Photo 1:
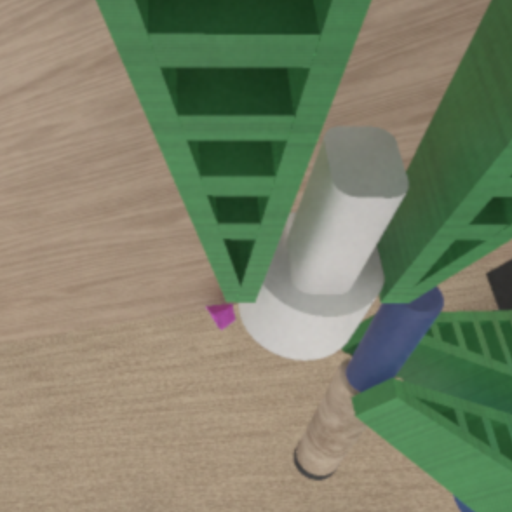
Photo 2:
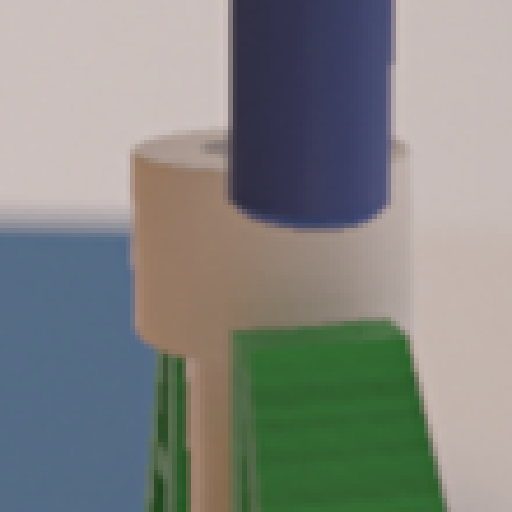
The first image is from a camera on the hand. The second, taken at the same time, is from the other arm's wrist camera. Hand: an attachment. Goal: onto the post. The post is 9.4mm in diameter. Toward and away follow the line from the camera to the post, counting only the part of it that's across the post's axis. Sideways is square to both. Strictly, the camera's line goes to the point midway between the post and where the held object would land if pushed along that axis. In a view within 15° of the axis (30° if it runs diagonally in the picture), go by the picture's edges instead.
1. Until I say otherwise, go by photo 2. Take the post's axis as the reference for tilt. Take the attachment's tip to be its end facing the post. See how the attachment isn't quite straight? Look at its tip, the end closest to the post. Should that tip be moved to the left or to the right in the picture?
Right

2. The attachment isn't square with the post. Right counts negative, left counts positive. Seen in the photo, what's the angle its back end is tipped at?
-2°

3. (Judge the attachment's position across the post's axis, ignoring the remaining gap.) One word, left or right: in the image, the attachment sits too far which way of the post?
left

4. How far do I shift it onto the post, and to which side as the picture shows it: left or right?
2.6 mm to the right

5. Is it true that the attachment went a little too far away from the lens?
Yes

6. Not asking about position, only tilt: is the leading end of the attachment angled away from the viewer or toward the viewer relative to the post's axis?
Away

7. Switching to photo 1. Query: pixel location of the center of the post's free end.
[418, 293]

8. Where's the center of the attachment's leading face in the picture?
[296, 309]

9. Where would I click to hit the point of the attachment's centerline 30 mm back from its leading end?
[355, 182]

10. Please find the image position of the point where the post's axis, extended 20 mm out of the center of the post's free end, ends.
[468, 213]

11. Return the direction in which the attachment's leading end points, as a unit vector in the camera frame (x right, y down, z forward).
[-0.03, 0.48, 0.88]

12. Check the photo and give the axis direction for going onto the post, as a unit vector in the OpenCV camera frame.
[0.03, 0.50, 0.86]

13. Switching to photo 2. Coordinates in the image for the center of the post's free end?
[306, 213]

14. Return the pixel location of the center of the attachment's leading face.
[267, 146]

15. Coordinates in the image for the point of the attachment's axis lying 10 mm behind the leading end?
[271, 280]

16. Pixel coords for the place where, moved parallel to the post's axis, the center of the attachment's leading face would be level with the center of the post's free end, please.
[267, 136]

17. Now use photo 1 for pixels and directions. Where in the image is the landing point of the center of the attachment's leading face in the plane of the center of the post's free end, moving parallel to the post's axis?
[295, 312]
